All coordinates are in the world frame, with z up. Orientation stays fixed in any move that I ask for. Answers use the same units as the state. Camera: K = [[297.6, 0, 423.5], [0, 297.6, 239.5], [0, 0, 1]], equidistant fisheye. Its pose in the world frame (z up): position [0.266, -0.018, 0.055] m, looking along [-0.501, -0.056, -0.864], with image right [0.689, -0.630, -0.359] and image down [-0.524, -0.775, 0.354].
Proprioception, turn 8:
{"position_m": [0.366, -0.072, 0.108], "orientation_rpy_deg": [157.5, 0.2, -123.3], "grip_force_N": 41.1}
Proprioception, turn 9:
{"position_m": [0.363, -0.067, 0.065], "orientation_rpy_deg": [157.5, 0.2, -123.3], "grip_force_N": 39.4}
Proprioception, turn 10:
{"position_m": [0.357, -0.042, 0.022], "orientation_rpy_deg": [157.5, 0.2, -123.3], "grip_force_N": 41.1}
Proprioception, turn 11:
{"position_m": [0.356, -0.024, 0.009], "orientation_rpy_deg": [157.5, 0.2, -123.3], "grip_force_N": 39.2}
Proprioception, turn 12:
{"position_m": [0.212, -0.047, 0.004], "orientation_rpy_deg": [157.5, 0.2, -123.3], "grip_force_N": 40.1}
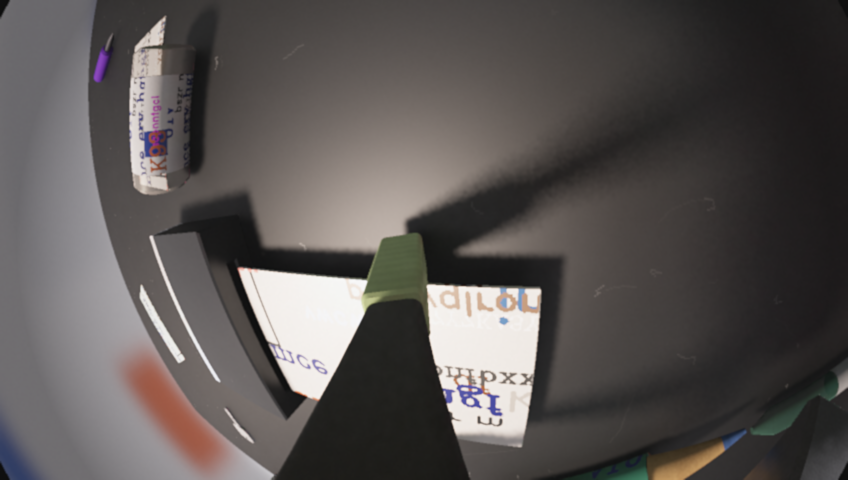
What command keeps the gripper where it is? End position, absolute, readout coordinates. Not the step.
[0.212, -0.047, 0.004]

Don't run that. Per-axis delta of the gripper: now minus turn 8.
[-0.154, 0.025, -0.104]
